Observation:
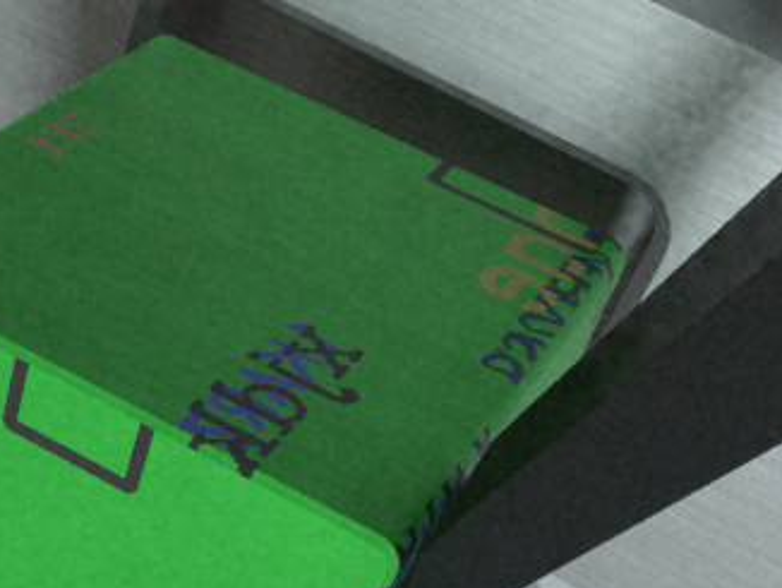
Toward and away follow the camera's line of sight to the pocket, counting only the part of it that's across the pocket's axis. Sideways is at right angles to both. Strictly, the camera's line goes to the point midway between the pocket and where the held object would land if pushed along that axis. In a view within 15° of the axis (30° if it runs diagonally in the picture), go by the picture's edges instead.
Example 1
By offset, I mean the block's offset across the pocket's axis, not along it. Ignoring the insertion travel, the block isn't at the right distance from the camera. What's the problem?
It's too close to the camera.
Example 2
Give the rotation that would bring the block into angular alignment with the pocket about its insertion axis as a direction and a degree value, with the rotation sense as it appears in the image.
clockwise 2 deg
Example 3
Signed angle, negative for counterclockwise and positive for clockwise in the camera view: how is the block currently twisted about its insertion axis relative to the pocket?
-2°
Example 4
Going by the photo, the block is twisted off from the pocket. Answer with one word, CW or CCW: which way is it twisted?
CCW
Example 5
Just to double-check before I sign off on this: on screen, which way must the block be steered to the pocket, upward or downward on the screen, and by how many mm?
Upward, 2.0 mm
